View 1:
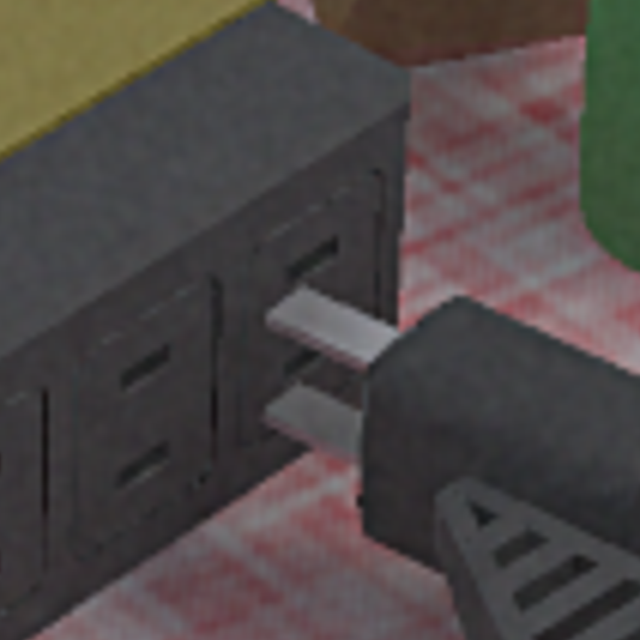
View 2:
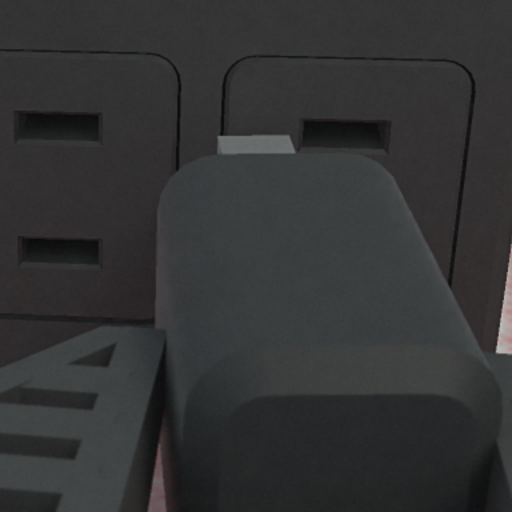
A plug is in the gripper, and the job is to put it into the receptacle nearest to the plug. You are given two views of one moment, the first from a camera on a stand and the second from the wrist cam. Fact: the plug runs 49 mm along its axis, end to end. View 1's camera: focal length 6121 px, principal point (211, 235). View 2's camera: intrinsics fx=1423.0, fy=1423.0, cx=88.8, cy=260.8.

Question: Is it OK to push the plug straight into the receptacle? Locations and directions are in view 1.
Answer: Not yet. Swing the plug's back end 4 deg toward the bottom of the picture and 4 deg nearer to the camera, pivoting on its tip. Shift the plug 0.0056 m toward the top of the picture and 0.0061 m further from the camera. Then slide it straight in.
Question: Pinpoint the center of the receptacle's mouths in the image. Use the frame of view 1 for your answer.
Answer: (311, 310)
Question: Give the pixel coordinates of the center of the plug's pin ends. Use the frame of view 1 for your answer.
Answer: (279, 353)
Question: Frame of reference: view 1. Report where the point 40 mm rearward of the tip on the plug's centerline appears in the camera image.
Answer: (595, 501)
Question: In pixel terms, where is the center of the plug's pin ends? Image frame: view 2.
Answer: (249, 207)
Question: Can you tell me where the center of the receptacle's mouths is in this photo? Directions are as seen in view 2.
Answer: (338, 201)
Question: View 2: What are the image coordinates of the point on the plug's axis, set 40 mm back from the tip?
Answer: (316, 460)
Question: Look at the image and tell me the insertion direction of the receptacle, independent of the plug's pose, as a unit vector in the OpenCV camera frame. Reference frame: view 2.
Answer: [0.08, -0.45, 0.89]
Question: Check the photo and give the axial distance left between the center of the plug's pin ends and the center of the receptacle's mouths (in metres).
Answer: 0.0028 m
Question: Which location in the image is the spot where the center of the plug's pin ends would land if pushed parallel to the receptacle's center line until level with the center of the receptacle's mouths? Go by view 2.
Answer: (248, 194)
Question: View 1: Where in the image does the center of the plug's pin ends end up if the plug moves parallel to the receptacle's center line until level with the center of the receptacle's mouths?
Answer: (259, 341)
